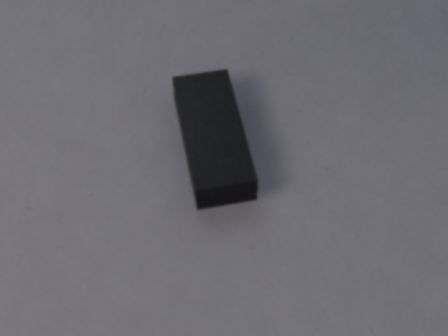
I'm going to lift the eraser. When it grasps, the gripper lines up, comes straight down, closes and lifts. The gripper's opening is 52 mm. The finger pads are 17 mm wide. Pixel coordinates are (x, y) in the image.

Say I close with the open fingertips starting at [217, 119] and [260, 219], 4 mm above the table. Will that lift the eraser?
No
